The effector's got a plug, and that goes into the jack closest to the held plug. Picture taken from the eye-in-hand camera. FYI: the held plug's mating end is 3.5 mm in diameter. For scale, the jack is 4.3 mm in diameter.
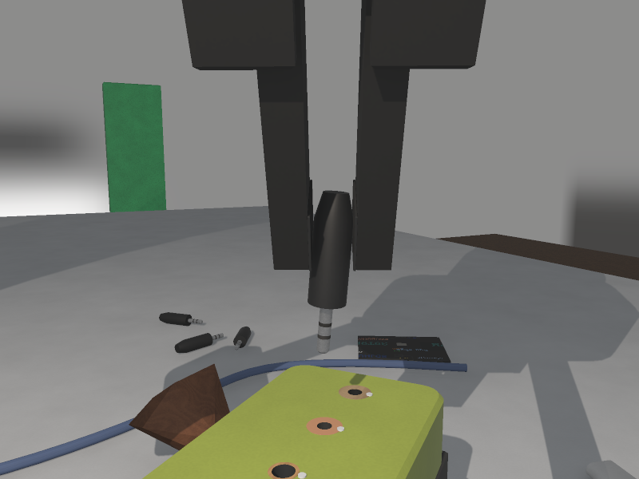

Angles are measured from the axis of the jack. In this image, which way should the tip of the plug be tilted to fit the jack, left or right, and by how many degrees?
Right, 5 degrees

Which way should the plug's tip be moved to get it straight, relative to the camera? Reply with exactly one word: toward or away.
toward

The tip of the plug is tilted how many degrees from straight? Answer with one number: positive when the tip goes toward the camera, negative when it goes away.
-3°

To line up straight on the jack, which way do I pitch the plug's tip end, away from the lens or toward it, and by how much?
Toward the lens, 3°

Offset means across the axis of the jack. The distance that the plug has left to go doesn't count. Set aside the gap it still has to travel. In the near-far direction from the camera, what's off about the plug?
It's too near the camera.
